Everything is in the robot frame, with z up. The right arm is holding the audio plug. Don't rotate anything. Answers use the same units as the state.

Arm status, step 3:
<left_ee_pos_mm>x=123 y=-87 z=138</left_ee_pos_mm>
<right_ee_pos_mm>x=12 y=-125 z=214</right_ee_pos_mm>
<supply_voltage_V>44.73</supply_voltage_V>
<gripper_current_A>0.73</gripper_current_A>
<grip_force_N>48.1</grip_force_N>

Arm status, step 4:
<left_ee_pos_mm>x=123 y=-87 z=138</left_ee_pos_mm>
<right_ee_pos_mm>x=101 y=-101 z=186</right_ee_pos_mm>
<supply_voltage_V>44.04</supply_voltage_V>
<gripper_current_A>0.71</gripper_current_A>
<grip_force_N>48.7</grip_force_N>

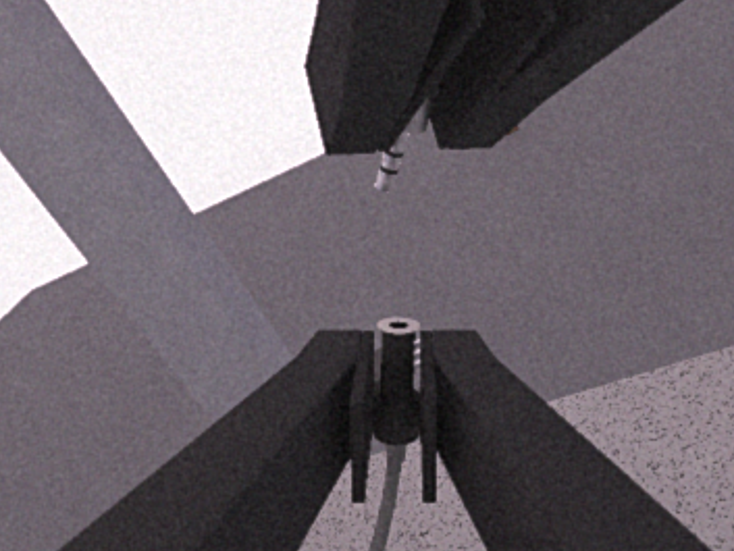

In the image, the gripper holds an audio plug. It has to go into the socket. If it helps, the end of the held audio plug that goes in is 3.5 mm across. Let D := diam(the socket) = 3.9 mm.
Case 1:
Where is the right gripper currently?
x=101 y=-101 z=186
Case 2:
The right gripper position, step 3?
x=12 y=-125 z=214
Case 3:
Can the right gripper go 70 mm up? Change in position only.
x=0 y=0 z=70
